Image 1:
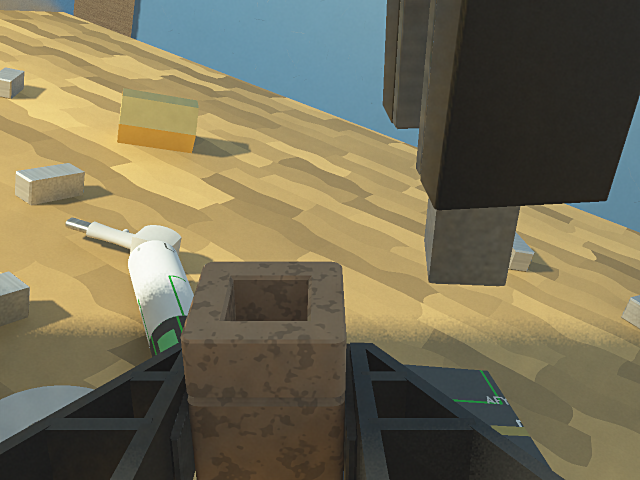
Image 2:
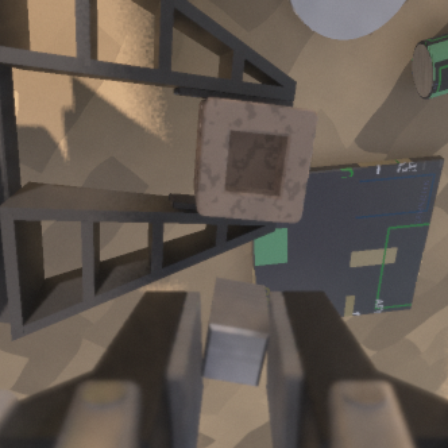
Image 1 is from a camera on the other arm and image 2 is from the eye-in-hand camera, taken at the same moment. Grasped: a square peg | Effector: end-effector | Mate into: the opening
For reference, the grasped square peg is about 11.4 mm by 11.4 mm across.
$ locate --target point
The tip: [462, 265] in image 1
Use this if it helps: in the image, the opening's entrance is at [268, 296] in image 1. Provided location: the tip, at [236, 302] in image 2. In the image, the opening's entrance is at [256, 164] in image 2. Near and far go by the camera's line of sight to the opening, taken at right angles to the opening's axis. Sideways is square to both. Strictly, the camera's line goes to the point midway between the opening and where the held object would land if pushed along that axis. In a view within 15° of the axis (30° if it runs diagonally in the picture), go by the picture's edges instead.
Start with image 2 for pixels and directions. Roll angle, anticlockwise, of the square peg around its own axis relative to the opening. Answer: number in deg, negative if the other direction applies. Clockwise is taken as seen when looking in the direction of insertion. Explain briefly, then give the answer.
Across its tip, its midline runs from [215, 299] to [256, 306]
Matched to the opening, that would run from [215, 300] to [256, 304]
So it's rolled about 4° clockwise
Answer: -4
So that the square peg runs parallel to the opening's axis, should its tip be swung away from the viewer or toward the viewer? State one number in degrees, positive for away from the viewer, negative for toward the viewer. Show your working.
Tip at [236, 302]
20 mm back along its center line: [234, 340]
If it were straight, that would be at [247, 341]
The difference has a component of 6.1 px toward the viewer
At about 4.5 px/mm, that's 6.1 / 4.5 = 1.4 mm
Its tail end leans asin(1.4 / 20) = 4° that way, so its tip points away from the viewer
Answer: -4
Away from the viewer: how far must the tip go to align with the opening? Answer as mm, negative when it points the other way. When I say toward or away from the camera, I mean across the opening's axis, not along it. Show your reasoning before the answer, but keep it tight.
Image 2: tip at [236, 302], opening at [256, 164]
Image 1: tip at [462, 265], opening at [268, 296]
Let g be the gap along the axis, d the offset away from image 2's camera, and s the offset to the right in image 2
s ≈ -18.3 mm
In image 2 it looks 15.0 mm out along the axis: 0.18 g + 0.88 d + 0.44 s = 15.0
In image 1 it looks 3.4 mm out along the axis: 0.85 g + 0.24 d + 0.46 s = 3.4
Solving: g = 6.9 mm, d = 24.8 mm
Answer: -24.8
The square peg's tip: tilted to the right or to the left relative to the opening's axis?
right
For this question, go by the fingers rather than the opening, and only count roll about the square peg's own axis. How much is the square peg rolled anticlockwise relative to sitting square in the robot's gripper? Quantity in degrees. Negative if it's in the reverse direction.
-10
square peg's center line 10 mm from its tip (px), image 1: [469, 211]
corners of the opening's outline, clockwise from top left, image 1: [233, 277], [308, 277], [307, 318], [223, 318]
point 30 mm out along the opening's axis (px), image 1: [261, 118]
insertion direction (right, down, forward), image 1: [0.00, 0.89, 0.45]
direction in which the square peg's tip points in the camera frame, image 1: [0.00, 0.83, 0.56]
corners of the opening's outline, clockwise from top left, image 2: [230, 130], [288, 136], [280, 196], [224, 191]
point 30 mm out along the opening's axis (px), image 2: [282, 185]
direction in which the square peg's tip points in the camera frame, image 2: [0.02, -0.41, 0.91]
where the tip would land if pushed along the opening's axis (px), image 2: [233, 292]
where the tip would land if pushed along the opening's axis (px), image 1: [458, 302]
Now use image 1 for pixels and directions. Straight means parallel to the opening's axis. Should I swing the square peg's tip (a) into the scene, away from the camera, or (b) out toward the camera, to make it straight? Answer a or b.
b
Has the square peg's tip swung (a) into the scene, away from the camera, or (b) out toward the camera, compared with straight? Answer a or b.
a
